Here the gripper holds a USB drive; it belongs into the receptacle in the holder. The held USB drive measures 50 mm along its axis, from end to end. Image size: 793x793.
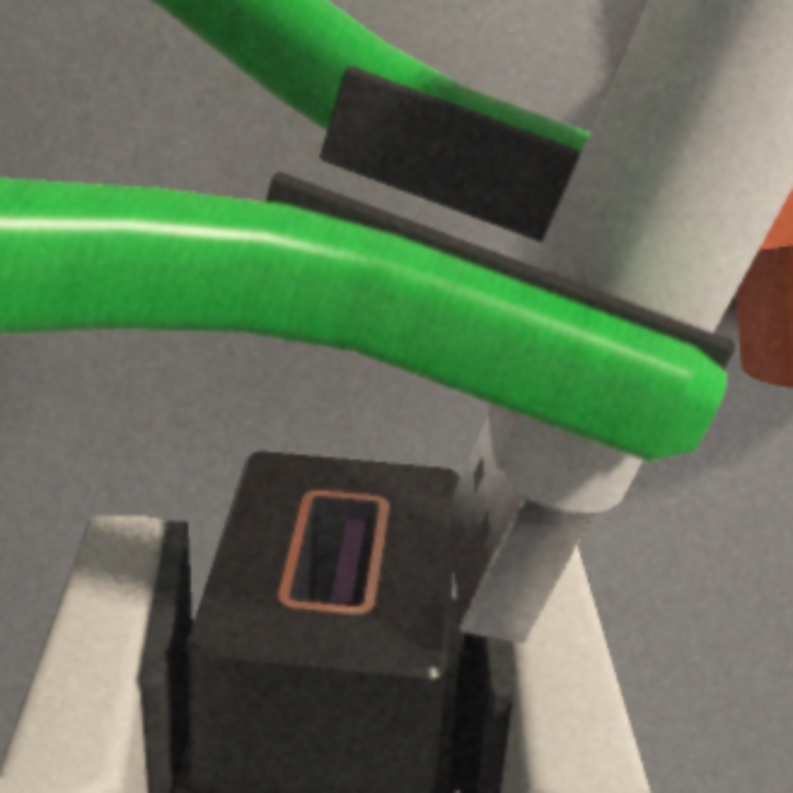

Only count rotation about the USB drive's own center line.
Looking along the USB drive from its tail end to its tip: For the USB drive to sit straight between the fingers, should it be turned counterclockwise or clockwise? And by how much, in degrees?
14° clockwise
